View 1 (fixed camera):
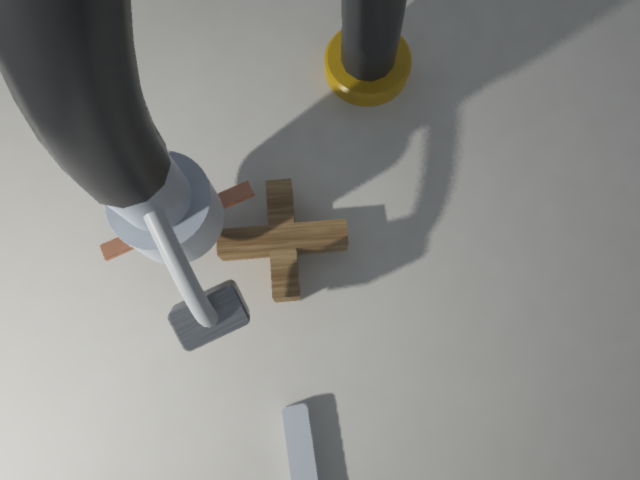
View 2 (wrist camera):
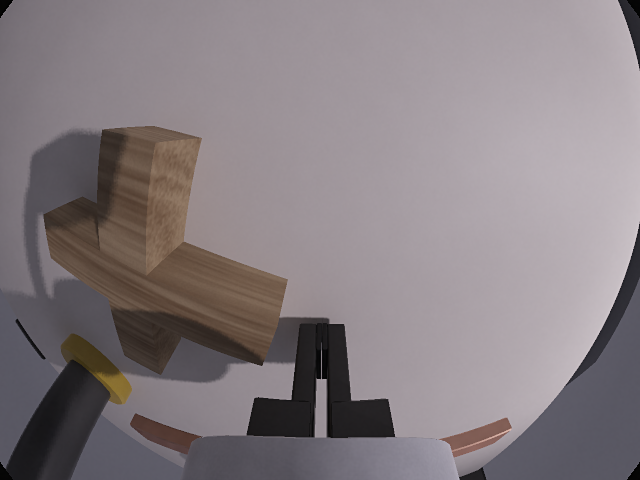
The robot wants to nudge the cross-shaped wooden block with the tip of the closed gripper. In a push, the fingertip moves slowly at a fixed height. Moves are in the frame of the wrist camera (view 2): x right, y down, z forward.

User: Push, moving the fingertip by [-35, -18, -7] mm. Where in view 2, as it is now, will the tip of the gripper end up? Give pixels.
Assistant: [241, 306]

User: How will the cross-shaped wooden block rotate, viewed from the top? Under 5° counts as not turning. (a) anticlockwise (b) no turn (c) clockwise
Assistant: b

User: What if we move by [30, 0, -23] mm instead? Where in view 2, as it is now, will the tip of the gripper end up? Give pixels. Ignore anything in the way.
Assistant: [398, 359]

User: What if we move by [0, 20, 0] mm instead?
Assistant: [321, 375]
